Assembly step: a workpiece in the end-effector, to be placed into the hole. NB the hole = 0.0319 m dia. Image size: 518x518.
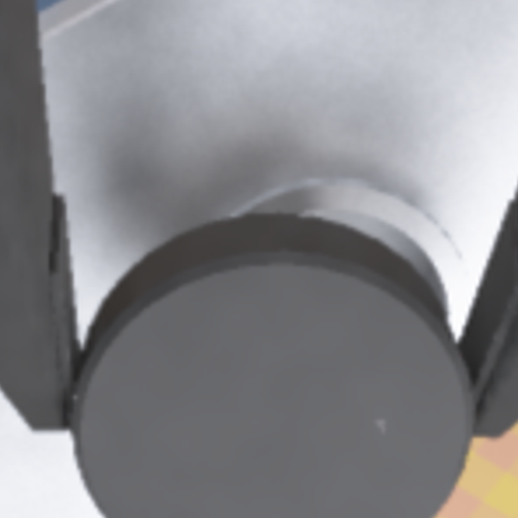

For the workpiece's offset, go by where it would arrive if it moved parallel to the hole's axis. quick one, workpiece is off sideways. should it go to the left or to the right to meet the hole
to the right
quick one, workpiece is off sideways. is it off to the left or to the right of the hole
to the left
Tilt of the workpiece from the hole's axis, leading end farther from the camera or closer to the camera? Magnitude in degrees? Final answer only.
Closer, 8 degrees
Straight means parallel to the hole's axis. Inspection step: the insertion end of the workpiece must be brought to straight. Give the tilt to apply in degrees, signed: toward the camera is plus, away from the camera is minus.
-8°
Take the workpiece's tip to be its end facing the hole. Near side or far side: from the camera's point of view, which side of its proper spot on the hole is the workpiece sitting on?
Near side
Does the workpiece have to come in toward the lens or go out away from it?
out
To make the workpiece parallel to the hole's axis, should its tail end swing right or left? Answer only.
Left
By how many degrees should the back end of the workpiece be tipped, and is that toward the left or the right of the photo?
3°, toward the left.
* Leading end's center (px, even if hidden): (259, 307)
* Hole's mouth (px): (328, 327)
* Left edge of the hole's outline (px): (208, 332)
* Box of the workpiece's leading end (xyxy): [159, 214, 361, 393]
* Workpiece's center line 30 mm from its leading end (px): (271, 435)
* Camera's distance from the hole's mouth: 19.5 cm
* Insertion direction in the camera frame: [0.07, -0.43, 0.90]
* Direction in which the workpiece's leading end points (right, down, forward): [0.01, -0.55, 0.84]
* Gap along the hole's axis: 9 mm
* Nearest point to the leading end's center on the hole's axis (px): (330, 351)
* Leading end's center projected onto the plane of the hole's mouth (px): (260, 284)
